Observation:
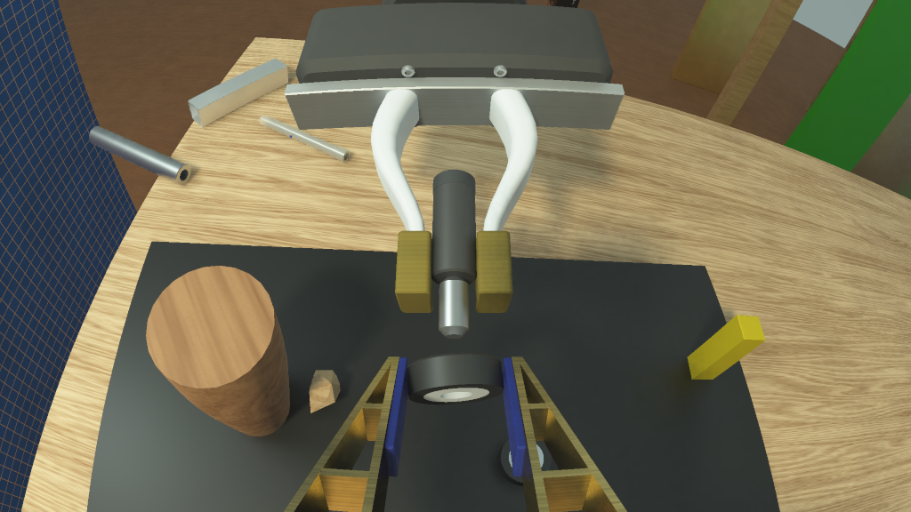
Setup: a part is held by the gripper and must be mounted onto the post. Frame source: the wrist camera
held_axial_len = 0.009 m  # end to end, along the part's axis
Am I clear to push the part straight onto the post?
No. Swing the part's back end 4.4 degrees left and 3.6 degrees to the far side, pivoting on its leading end. Shift the part 3 mm to the near side. Then push it straight on.
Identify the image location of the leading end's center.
[454, 365]
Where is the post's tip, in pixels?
[454, 336]
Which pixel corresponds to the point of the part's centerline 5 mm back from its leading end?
[455, 382]
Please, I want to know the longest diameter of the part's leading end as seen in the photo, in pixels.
94
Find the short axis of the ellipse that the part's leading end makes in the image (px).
25
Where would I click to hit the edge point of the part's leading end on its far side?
[454, 376]
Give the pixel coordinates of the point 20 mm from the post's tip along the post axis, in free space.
[453, 404]
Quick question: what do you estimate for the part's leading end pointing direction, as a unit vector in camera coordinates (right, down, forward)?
[-0.08, -0.88, 0.48]
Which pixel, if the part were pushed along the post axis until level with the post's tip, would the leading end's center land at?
[454, 339]
